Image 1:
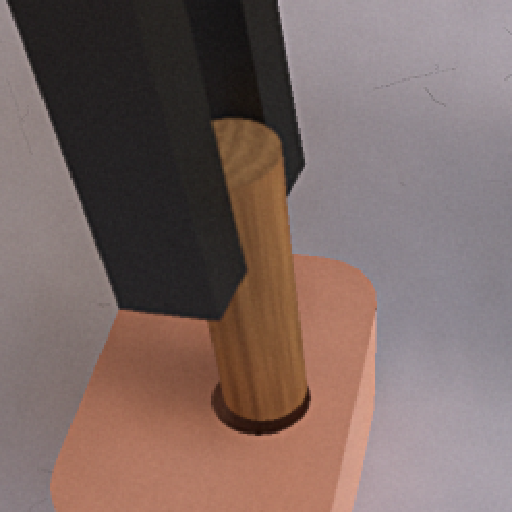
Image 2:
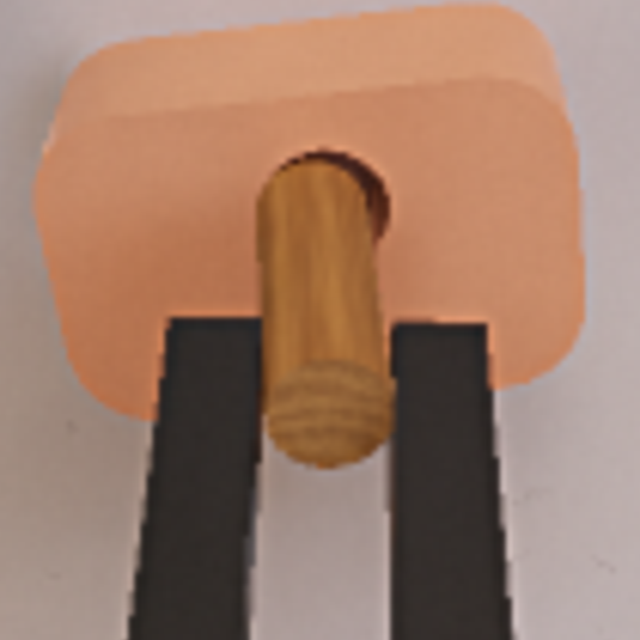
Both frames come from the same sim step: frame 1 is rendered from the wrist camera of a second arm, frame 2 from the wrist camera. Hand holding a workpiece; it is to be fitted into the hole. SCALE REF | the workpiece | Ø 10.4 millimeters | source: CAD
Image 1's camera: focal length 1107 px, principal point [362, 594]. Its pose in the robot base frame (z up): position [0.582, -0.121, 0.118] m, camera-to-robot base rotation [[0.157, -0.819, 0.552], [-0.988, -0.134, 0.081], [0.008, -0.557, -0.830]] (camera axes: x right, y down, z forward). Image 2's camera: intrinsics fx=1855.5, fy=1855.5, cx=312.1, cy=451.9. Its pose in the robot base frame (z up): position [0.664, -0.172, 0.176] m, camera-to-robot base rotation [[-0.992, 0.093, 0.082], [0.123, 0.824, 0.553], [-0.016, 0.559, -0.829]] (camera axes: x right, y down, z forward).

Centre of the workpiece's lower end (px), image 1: [264, 388]
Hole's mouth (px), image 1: [261, 398]
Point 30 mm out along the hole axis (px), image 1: [240, 187]
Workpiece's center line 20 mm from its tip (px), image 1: [245, 262]
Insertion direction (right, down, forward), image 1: [-0.01, 0.56, 0.83]
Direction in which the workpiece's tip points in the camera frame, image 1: [0.03, 0.51, 0.86]
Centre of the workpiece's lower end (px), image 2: [311, 211]
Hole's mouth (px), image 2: [325, 210]
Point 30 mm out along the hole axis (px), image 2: [321, 378]
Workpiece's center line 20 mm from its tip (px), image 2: [321, 322]
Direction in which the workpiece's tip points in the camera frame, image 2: [-0.04, -0.58, 0.82]
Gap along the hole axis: 0 mm
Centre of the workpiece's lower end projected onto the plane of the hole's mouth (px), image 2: [311, 209]
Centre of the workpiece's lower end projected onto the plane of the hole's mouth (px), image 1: [265, 390]
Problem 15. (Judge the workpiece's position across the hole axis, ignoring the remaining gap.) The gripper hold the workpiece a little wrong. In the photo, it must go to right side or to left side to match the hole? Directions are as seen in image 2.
Right side
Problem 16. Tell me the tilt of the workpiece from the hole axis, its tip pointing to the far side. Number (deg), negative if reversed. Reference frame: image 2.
-1.1
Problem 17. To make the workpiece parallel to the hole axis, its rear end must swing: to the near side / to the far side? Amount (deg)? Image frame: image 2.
Near side, 1.1 degrees
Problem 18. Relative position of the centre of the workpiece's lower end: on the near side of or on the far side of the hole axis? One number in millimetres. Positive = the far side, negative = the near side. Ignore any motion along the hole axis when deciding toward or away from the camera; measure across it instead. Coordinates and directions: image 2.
0
